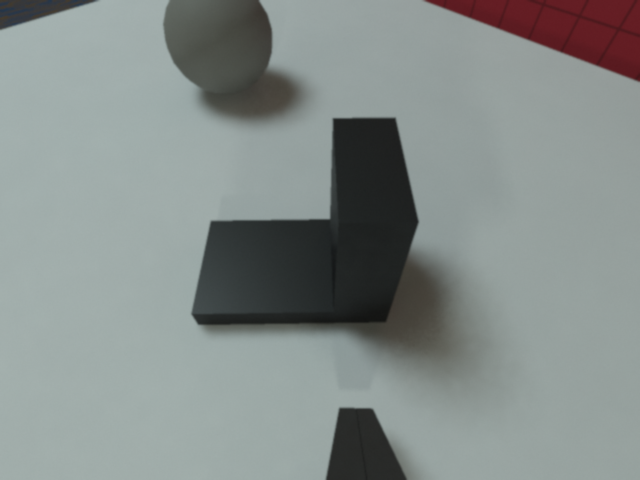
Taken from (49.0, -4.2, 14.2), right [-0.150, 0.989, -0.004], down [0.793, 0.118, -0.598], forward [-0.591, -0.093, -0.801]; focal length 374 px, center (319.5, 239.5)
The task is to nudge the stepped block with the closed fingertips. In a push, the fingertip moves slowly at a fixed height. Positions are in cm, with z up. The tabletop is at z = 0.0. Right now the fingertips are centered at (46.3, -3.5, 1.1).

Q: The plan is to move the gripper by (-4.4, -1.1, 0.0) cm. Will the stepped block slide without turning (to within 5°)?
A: Yes.

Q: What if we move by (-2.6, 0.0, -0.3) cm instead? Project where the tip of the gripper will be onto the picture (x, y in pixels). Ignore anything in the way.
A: (361, 347)

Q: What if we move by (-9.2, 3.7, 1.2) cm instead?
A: (462, 199)
